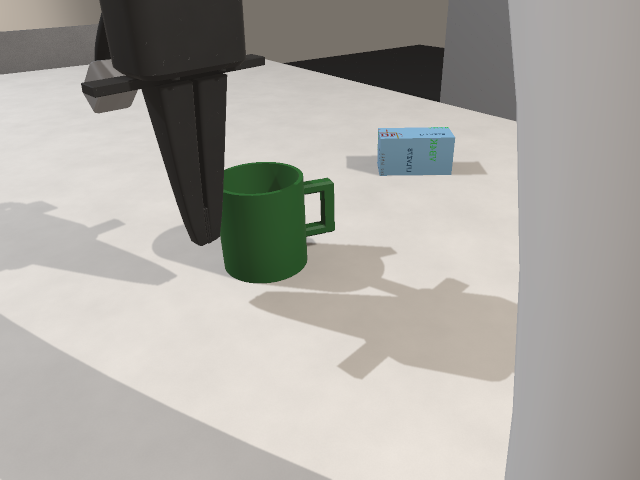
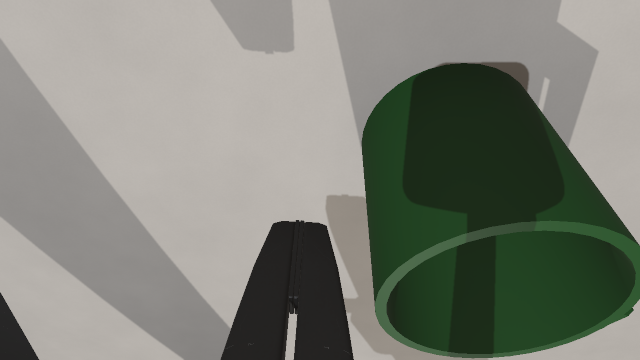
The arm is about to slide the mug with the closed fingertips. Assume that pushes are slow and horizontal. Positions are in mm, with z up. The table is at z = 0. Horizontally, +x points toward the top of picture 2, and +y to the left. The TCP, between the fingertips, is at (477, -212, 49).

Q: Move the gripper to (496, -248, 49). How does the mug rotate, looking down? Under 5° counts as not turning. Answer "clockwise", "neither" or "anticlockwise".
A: clockwise

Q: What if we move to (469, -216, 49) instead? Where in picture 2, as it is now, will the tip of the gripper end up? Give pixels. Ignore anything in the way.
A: (312, 242)

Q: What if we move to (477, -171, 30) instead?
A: (204, 191)

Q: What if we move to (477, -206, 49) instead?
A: (285, 228)

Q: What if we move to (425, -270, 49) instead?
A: (430, 306)
